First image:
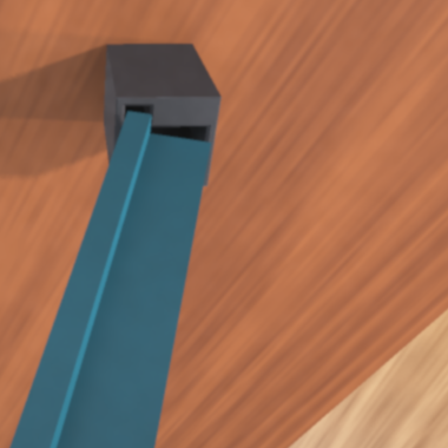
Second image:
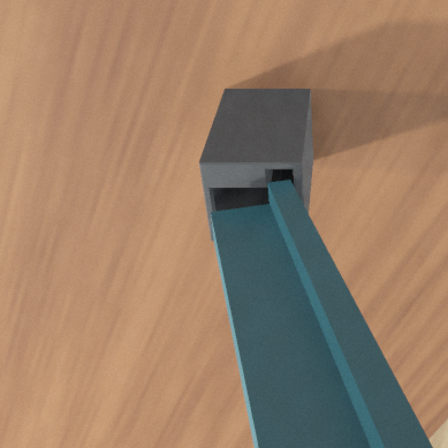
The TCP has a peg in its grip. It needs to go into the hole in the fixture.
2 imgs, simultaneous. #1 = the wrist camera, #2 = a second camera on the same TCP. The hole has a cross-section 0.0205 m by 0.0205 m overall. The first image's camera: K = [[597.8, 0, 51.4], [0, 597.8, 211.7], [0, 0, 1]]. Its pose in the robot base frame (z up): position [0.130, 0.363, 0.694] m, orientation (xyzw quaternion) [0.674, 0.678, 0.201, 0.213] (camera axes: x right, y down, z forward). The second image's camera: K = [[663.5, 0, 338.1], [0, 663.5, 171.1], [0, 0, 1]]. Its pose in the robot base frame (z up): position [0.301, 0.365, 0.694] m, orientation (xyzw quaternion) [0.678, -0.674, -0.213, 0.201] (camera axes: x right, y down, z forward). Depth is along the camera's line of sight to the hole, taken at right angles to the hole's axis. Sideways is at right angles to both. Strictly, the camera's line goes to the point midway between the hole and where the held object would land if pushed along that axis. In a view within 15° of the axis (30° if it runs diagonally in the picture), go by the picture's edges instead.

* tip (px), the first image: (167, 147)
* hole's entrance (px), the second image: (254, 204)
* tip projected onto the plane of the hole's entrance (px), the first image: (164, 138)
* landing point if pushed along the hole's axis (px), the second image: (254, 209)
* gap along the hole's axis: 0.4 cm
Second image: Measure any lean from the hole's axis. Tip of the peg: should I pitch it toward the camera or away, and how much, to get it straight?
Toward, 16°
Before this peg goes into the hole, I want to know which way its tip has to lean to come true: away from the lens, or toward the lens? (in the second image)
Toward the lens
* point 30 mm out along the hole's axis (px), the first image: (183, 211)
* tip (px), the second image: (252, 220)
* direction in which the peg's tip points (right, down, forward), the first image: [0.29, -0.70, 0.65]
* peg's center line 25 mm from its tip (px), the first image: (148, 220)
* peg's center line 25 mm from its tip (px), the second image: (268, 268)
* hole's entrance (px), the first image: (164, 144)
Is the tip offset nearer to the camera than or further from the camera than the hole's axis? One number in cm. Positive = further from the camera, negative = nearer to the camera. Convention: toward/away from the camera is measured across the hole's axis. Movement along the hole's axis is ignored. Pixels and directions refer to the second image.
0.2
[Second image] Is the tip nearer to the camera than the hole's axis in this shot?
no
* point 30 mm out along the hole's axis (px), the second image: (237, 288)
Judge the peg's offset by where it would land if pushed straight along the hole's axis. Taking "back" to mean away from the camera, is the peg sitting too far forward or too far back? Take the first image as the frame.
too far forward
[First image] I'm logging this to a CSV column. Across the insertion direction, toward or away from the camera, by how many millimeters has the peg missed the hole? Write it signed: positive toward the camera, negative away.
1
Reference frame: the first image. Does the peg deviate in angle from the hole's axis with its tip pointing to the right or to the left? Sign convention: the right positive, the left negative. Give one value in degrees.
19
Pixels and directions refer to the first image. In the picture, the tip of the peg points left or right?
right
